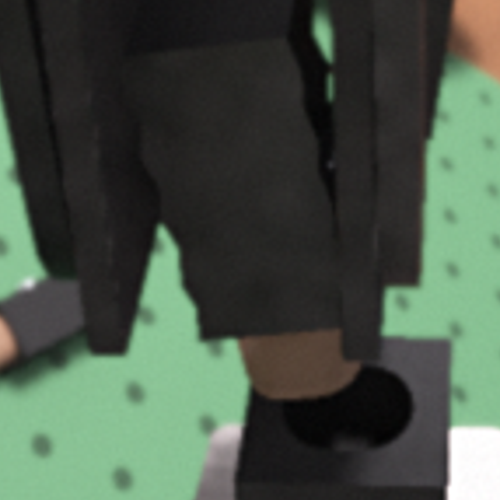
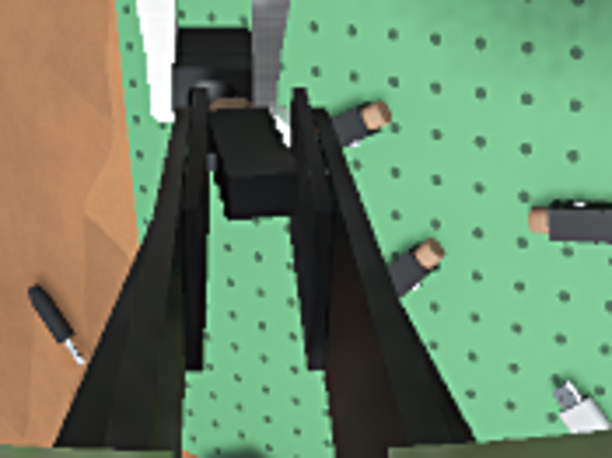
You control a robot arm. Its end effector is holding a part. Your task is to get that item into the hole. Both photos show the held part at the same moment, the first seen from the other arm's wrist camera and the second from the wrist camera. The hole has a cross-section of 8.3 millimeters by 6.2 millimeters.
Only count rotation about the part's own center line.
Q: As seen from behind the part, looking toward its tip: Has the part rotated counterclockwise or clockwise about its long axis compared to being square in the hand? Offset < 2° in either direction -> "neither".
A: neither
